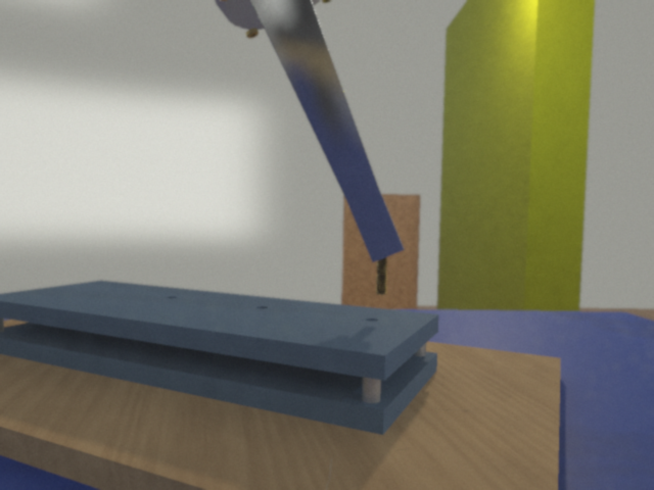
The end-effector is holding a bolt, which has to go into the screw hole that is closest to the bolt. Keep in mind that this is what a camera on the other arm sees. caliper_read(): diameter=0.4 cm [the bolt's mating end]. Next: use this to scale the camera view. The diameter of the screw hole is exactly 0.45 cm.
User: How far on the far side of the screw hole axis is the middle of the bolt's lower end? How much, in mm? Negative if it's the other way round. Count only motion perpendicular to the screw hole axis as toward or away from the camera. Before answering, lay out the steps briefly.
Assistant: Leading end at [381, 293], screw hole at [371, 319]
Gap along the axis ≈ 8.8 mm
Pushed straight in, it lands at [380, 318]
Its miss has a component of 1.2 px to the far side
Scale that way ≈ 0.59 px/mm
Offset = 1.2 / 0.59 = 2.0 mm
Answer: 2.0
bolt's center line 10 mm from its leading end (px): [381, 265]
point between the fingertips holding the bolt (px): [387, 254]
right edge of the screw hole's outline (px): [378, 320]
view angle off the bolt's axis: 81 degrees
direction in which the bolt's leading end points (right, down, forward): [-0.02, 1.00, 0.06]
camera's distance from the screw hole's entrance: 17.7 cm
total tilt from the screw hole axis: 0 degrees
